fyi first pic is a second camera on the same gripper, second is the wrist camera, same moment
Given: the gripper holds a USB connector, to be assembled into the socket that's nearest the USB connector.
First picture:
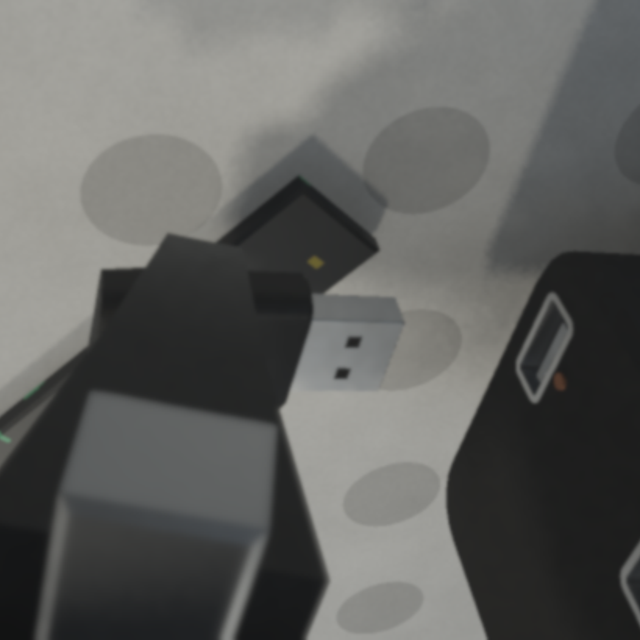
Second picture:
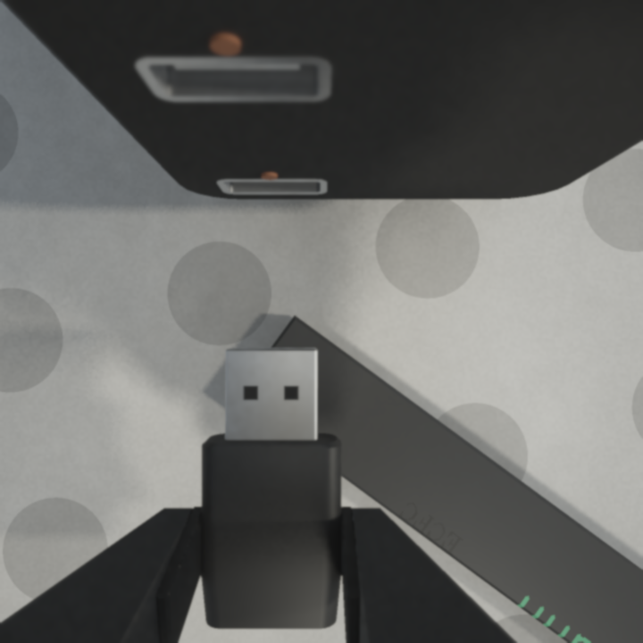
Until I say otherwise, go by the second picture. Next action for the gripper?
It's lined up and straight, so guide it straight in.
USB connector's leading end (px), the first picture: (387, 344)
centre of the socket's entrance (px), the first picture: (543, 348)
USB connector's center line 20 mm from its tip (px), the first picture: (228, 341)
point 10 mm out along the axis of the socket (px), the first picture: (474, 346)
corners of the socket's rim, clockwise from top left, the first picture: (552, 297), (570, 327), (534, 398), (518, 366)
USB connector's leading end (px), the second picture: (272, 348)
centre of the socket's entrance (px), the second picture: (273, 186)
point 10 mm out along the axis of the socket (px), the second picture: (273, 260)
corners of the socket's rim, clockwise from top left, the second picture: (222, 181), (320, 181), (320, 192), (229, 192)
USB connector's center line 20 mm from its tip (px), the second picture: (272, 497)
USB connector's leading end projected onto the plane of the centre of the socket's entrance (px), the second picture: (272, 186)
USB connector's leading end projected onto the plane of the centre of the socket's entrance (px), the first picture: (543, 347)
